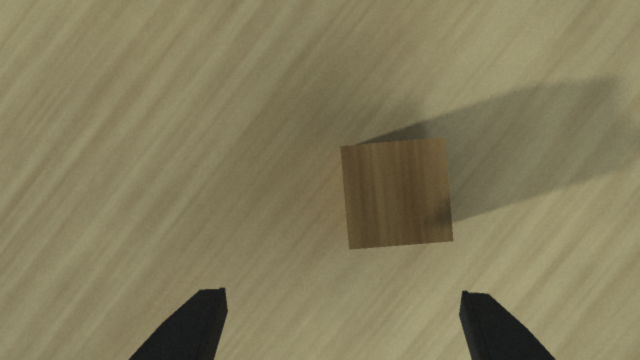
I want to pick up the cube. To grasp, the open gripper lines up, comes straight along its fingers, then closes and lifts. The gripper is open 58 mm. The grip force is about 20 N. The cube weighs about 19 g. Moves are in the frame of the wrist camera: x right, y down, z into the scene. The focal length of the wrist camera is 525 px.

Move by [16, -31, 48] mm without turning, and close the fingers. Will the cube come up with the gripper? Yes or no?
Yes

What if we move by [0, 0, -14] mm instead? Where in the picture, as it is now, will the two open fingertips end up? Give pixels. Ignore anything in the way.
[215, 313] and [477, 317]

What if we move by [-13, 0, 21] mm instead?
[194, 282] and [394, 285]
